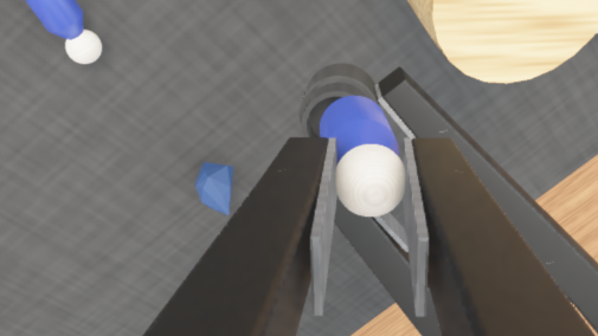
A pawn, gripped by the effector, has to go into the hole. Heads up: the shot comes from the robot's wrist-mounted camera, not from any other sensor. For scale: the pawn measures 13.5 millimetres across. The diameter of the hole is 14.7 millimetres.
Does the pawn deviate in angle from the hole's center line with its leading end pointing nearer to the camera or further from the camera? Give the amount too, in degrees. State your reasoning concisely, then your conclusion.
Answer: Leading end at [352, 127]
30 mm back along its center line: [374, 190]
If it were straight, that would be at [348, 180]
The difference has a component of 8.1 px further from the camera
At about 5.82 px/mm, that's 8.1 / 5.82 = 1.4 mm
Its tail end leans asin(1.4 / 30) = 3° that way, so its leading end points nearer to the camera
=> nearer, 3 degrees
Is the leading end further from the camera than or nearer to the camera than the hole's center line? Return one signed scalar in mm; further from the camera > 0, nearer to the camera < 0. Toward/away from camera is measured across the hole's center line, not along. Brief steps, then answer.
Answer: Leading end at [352, 127], hole at [337, 126]
Gap along the axis ≈ 24.9 mm
Pushed straight in, it lands at [355, 96]
Its miss has a component of 31.6 px nearer to the camera
Scale that way ≈ 4.11 px/mm
Offset = 31.6 / 4.11 = 7.7 mm
=> -7.7
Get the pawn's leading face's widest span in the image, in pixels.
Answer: 62 px
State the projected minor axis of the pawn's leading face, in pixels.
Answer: 58 px
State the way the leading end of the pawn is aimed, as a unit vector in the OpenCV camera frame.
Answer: [-0.11, -0.39, 0.91]
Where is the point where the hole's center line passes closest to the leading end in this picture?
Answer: [331, 161]
